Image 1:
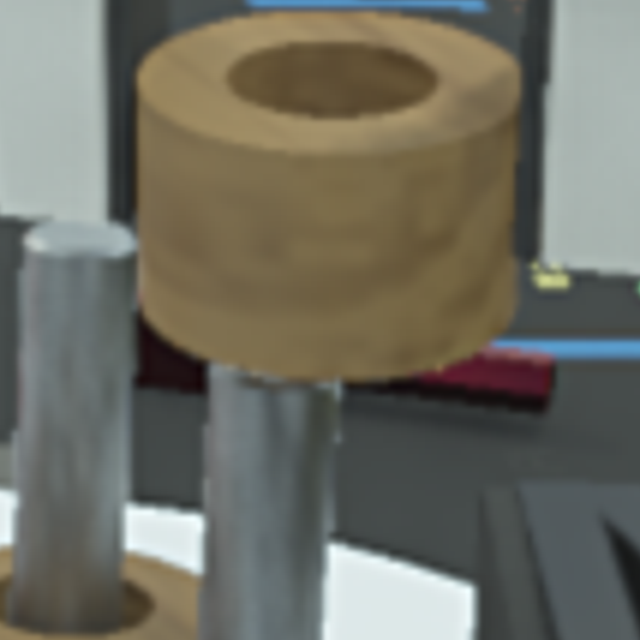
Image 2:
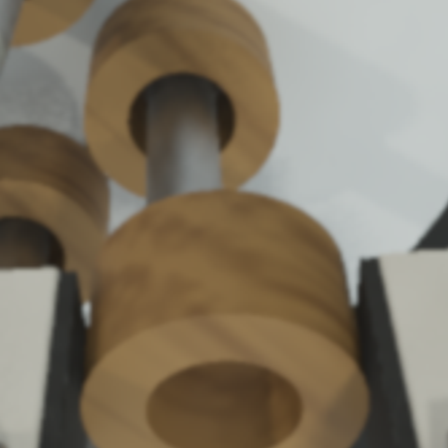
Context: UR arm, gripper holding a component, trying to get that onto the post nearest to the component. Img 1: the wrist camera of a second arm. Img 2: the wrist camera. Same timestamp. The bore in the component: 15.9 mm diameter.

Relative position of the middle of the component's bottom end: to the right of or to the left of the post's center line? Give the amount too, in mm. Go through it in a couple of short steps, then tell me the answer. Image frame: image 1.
Leading end at (326, 298), post at (276, 361)
Gap along the axis ≈ 5.5 mm
Pushed straight on, it lands at (322, 366)
Its miss has a component of 46.2 px right
Scale that way ≈ 13.02 px/mm
Offset = 46.2 / 13.02 = 3.5 mm
Answer: right, 3.5 mm
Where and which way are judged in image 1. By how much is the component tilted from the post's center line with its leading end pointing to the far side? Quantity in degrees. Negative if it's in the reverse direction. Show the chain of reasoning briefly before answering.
If it were straight, the component would be seen about 72° from end-on
It's seen about 65° from end-on
Its tail end leans 72 - 65 = 7° to the near side, so its leading end points to the far side
Answer: 7
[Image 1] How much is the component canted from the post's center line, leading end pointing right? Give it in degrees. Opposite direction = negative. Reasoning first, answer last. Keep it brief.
Leading end at (326, 298)
10 mm back along its center line: (329, 178)
If it were straight, that would be at (335, 172)
The difference has a component of 5.1 px left
At about 13.31 px/mm, that's 5.1 / 13.31 = 0.4 mm
Its tail end leans asin(0.4 / 10) = 2° that way, so its leading end points right
Answer: 2
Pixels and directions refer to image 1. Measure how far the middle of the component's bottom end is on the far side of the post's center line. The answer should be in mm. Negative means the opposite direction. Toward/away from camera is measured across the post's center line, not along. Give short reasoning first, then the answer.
Image 1: leading end at (326, 298), post at (276, 361)
Image 2: leading end at (218, 285), post at (185, 259)
Let g be the gap along the axis, d the offset away from image 1's camera, and s the offset to the right in image 1
s ≈ 3.5 mm
In image 1 it looks 5.0 mm out along the axis: 0.95 g + 0.32 d = 5.0
In image 2 it looks 3.0 mm out along the axis: 0.58 g - 0.8 d - 0.16 s = 3.0
Solving: g = 5.4 mm, d = -0.5 mm
Answer: -0.5
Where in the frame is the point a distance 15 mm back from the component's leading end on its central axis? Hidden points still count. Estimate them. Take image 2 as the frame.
(222, 388)
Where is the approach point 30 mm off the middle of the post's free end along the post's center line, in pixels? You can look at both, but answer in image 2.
(191, 445)
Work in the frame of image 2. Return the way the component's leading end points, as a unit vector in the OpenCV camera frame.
[0.02, -0.67, 0.74]
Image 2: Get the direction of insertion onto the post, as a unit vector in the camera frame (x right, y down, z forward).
[0.01, -0.56, 0.83]
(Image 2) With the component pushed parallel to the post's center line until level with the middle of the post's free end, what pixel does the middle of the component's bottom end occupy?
(216, 256)
